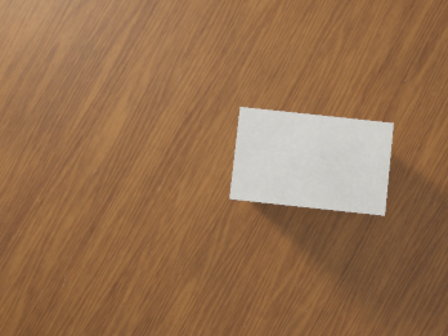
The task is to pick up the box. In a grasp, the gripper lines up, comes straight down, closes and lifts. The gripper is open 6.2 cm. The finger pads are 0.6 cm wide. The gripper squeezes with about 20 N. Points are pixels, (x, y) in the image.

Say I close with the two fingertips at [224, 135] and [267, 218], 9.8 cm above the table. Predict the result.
The fingers miss it, and close on air.
